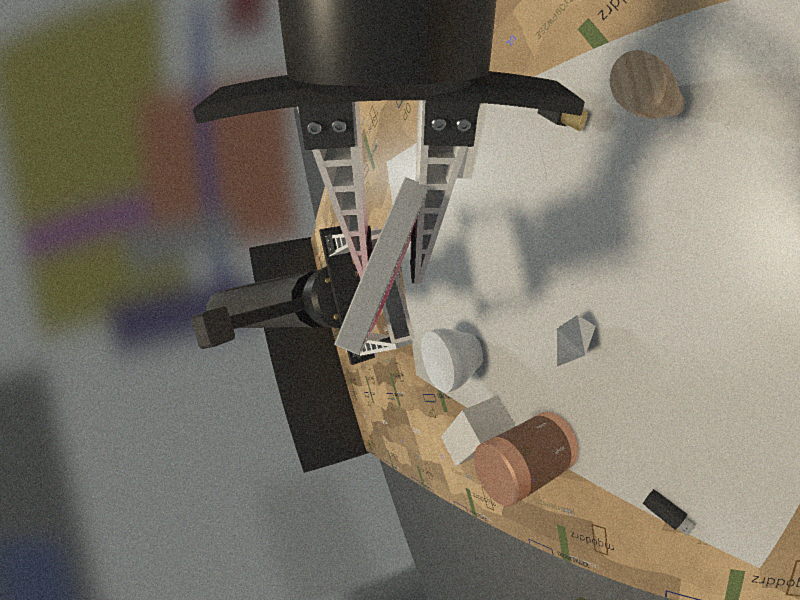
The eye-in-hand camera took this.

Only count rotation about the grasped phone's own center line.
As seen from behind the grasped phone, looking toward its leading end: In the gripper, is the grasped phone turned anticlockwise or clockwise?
clockwise
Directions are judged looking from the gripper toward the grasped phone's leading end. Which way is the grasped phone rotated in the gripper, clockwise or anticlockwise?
clockwise
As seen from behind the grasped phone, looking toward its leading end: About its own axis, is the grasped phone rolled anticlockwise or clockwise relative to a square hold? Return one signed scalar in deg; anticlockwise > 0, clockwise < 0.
-24
